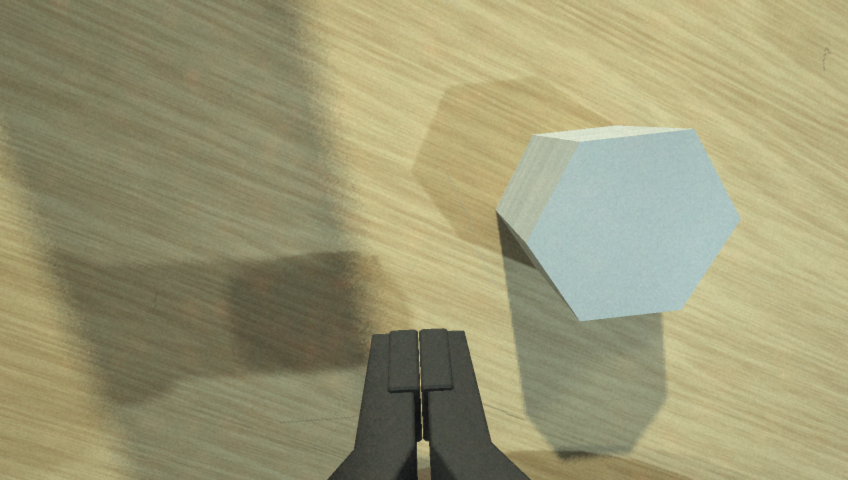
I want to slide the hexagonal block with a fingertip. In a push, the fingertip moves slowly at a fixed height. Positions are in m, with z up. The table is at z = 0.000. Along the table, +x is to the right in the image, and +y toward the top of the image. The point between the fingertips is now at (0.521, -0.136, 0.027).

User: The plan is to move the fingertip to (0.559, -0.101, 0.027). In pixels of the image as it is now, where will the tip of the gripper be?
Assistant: (582, 225)

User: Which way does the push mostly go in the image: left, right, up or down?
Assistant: right

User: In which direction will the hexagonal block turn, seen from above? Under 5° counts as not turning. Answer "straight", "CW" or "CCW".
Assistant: CW

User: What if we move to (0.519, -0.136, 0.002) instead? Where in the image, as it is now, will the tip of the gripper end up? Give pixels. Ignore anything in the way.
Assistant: (412, 314)
